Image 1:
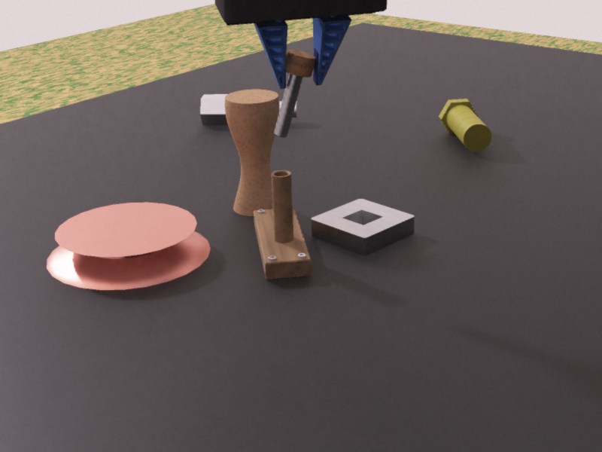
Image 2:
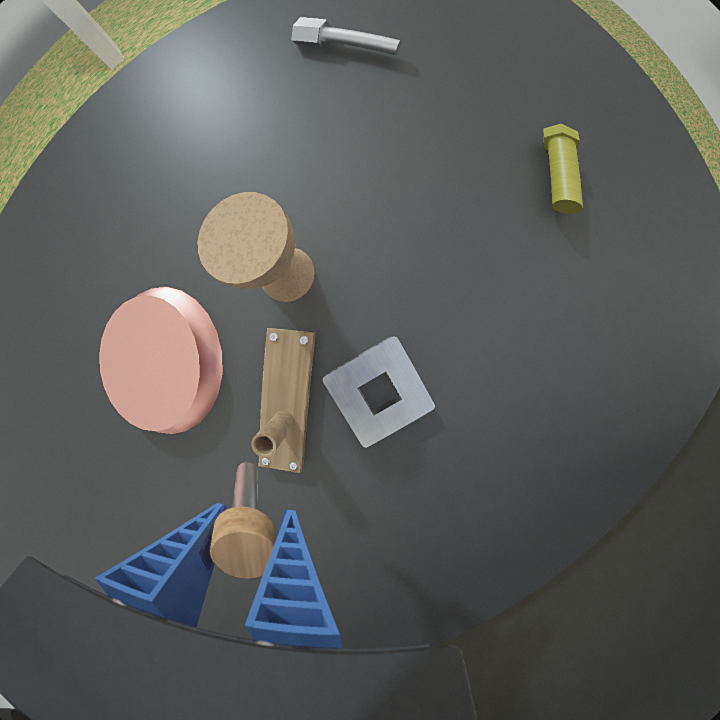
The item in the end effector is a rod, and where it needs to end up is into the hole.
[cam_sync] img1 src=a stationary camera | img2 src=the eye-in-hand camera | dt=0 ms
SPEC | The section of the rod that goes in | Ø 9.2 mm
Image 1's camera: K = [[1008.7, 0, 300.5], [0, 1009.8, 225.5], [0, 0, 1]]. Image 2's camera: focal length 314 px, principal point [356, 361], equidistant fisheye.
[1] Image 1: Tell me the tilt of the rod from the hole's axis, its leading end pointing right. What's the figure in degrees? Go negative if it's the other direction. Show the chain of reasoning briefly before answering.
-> Leading end at [280, 135]
50 mm back along its center line: [299, 64]
If it were straight, that would be at [277, 62]
The difference has a component of 21.9 px right
At about 1.53 px/mm, that's 21.9 / 1.53 = 14.3 mm
Its tail end leans asin(14.3 / 50) = 17° that way, so its leading end points left
Answer: -17
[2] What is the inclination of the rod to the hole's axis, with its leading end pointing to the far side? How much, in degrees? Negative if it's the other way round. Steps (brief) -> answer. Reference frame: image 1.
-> If it were straight, the rod would be seen about 73° from end-on
It's seen about 75° from end-on
Its tail end leans 75 - 73 = 2° to the far side, so its leading end points to the near side
Answer: -2
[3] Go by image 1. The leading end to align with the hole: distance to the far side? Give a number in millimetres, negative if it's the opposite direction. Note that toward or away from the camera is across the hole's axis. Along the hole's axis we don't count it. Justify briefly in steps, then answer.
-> Image 1: leading end at [280, 135], hole at [281, 173]
Image 2: leading end at [247, 470], hole at [263, 445]
Let g be the gap along the axis, d the offset away from image 1's camera, and s the offset to the right in image 1
s ≈ 0.5 mm
In image 1 it looks 25.4 mm out along the axis: 0.94 g + 0.34 d = 25.4
In image 2 it looks 13.6 mm out along the axis: 0.45 g - 0.79 d - 0.42 s = 13.6
Solving: g = 27.6 mm, d = -1.7 mm
Answer: 1.7
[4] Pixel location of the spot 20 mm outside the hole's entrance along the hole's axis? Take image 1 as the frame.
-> [280, 145]
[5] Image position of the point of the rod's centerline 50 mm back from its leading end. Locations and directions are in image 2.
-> [244, 542]
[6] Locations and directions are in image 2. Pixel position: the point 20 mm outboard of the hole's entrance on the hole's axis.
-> [251, 460]
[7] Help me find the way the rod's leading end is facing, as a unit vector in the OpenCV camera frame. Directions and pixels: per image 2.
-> [-0.29, -0.12, 0.95]
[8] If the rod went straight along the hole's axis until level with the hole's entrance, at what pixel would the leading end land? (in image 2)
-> [264, 448]
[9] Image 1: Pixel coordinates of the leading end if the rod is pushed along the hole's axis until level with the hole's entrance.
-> [282, 174]
